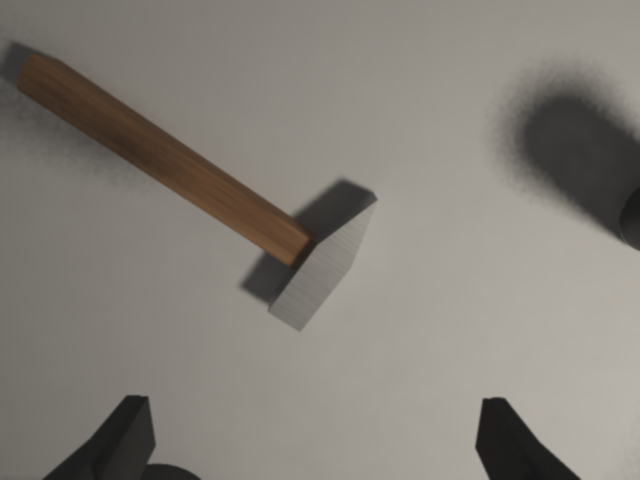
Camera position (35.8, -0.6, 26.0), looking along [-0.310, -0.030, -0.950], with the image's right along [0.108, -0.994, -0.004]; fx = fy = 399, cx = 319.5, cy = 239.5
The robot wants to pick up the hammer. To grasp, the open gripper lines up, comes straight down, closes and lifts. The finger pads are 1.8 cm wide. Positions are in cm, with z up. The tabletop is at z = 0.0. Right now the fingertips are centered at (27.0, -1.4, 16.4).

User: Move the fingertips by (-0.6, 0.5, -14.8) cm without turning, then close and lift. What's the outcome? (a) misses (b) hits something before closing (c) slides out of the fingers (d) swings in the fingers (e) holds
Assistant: e

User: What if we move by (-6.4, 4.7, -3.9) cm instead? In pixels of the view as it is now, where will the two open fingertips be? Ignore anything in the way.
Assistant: (84, 462) and (305, 464)
